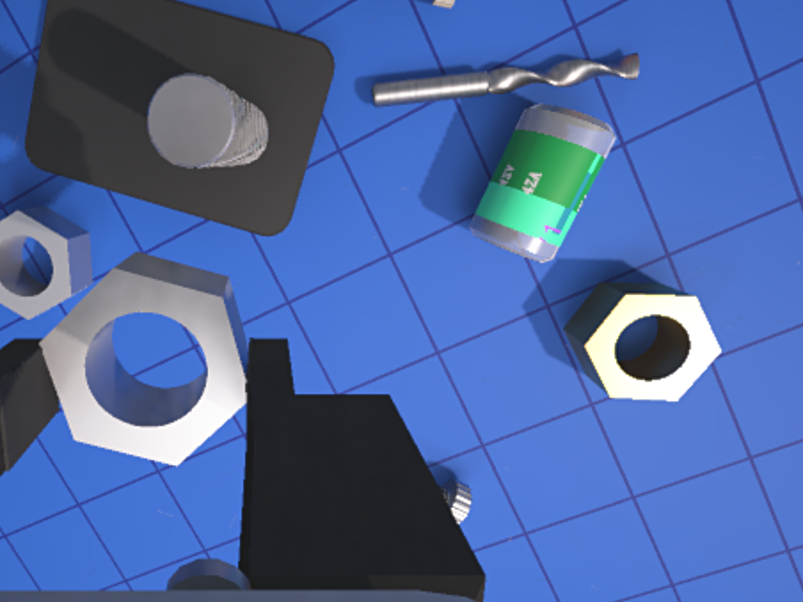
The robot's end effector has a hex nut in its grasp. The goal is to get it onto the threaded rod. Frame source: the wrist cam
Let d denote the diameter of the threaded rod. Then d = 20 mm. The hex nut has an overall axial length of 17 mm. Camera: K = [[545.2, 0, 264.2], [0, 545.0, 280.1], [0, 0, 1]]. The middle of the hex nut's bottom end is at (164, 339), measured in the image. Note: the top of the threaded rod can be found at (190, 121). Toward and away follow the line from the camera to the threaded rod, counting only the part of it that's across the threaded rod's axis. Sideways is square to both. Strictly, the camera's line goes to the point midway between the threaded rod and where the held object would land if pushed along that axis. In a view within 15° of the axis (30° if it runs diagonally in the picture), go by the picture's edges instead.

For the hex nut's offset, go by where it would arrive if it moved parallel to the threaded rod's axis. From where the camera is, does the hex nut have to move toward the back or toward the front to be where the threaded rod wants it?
front

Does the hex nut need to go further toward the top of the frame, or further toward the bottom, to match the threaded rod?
Further toward the top

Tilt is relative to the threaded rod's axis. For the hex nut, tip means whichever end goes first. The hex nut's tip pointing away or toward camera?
away

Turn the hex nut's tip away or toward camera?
toward
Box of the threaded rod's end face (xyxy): [148, 76, 231, 164]
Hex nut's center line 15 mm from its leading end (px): (148, 366)
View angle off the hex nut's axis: 21°
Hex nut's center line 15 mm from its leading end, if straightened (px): (138, 366)
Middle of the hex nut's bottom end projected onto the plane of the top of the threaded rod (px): (185, 316)
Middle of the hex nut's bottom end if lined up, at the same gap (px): (167, 115)
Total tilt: 7°
